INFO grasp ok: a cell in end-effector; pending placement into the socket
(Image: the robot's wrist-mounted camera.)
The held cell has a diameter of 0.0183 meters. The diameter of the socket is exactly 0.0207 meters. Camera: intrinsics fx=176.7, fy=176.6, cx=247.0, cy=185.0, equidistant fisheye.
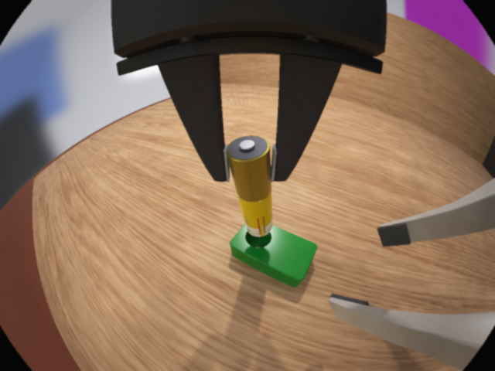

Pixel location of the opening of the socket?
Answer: (258, 236)
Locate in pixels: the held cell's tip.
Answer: (259, 225)
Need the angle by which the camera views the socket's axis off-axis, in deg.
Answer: 33
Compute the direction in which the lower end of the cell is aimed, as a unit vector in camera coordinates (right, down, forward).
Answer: [0.13, 0.66, 0.74]
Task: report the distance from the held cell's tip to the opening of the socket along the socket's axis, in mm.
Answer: 18.5
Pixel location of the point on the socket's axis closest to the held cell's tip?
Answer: (259, 222)
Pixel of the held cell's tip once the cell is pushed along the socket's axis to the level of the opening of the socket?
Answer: (258, 239)
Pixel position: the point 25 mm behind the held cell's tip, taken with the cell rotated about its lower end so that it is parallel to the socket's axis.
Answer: (260, 199)
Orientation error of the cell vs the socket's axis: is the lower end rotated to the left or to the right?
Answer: right
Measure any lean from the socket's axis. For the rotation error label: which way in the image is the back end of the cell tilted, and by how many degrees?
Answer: Left, 6°
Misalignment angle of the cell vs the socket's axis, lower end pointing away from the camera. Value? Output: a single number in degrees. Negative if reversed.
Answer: 8
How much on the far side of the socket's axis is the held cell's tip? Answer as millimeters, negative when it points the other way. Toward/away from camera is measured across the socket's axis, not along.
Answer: -2.5
